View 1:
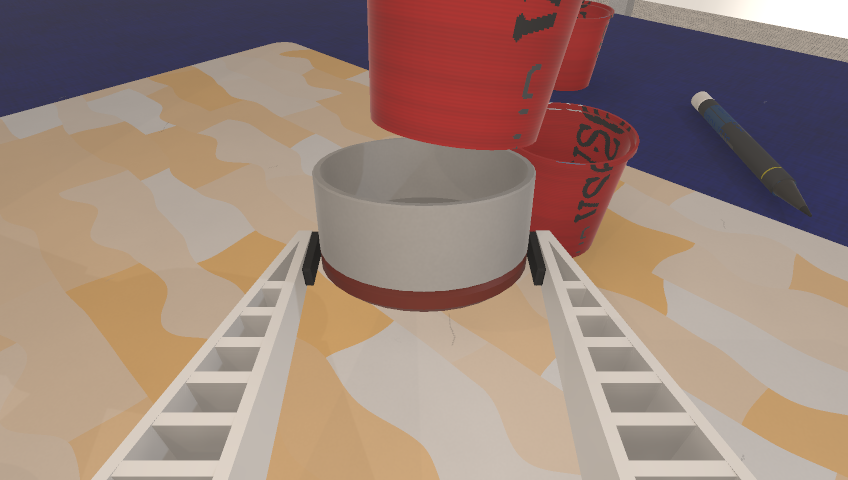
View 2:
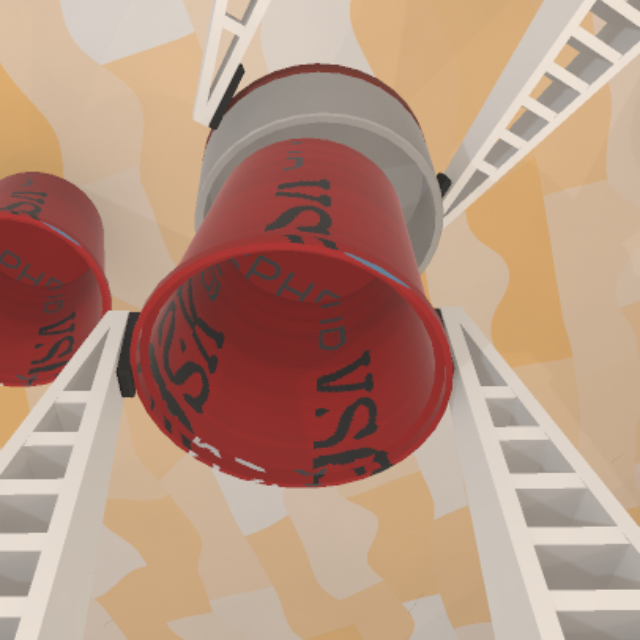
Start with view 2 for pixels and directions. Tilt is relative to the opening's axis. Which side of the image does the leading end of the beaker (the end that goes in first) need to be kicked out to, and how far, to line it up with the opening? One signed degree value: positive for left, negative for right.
5.1°

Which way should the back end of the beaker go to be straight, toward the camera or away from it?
Away from the camera, by 4.4°.

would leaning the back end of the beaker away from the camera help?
yes

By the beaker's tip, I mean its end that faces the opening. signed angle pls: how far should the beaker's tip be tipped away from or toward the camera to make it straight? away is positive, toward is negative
-4.4°

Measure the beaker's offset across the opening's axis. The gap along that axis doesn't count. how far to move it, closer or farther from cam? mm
farther, 8.8 mm

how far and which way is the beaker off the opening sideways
2.2 mm left
